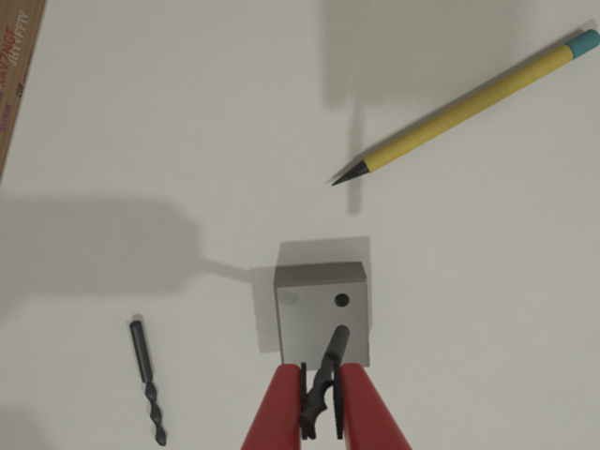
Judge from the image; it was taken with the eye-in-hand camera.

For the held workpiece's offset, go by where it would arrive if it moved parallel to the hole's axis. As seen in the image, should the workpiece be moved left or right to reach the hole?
Right
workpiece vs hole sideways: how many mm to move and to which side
2.3 mm, right
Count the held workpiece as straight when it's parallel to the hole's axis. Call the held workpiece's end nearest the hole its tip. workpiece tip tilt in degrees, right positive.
8
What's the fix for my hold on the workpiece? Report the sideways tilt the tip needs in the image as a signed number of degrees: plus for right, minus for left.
-8°
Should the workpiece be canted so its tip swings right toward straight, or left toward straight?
Left
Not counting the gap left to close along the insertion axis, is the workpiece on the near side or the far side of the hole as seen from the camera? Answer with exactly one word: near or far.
near
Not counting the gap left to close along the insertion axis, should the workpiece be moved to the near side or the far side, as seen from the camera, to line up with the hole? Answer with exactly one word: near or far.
far
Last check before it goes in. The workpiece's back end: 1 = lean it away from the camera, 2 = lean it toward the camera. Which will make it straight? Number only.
1
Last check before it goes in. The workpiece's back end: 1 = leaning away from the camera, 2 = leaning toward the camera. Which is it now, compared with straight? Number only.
2
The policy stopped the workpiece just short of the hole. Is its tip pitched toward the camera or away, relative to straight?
Its tip is pitched away from the camera.
